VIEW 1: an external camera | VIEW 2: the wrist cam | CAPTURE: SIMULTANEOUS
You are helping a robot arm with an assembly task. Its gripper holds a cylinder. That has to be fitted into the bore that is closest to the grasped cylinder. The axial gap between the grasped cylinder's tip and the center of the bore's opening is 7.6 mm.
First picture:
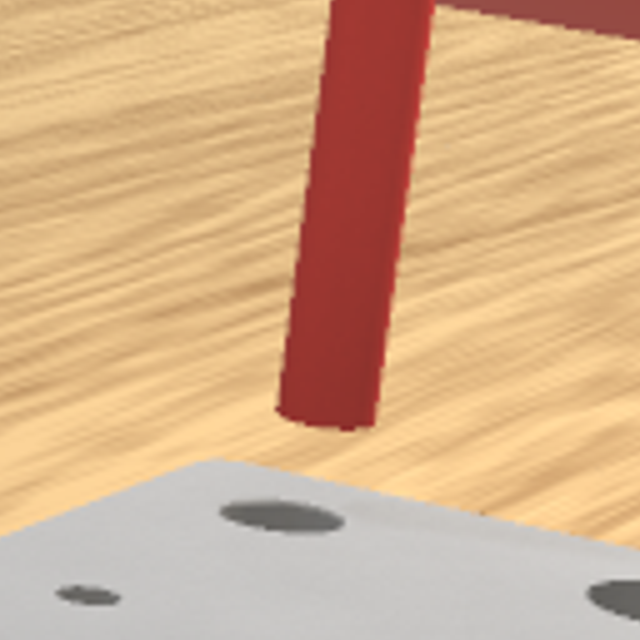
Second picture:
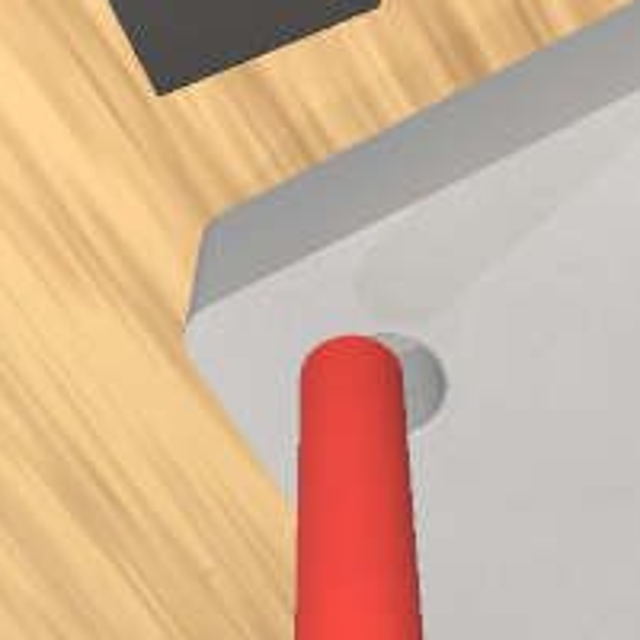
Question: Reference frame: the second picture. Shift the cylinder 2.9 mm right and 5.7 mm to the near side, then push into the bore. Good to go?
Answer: No. That move goes the wrong way. Shift the cylinder 2.9 mm right and 5.7 mm to the far side. Then slide it straight in.
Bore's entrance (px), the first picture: (280, 515)
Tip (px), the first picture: (325, 416)
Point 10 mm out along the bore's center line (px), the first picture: (294, 400)
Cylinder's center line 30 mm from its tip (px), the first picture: (374, 67)
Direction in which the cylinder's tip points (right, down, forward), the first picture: [-0.11, 0.94, 0.33]
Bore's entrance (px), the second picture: (386, 388)
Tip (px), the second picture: (351, 379)
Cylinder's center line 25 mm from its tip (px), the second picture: (357, 573)
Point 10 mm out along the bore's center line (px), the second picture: (387, 454)
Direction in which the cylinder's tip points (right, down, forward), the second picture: [0.00, -0.42, 0.91]
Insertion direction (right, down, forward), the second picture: [0.02, -0.42, 0.91]
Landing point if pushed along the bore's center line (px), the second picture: (352, 332)
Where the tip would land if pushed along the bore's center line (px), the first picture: (314, 503)
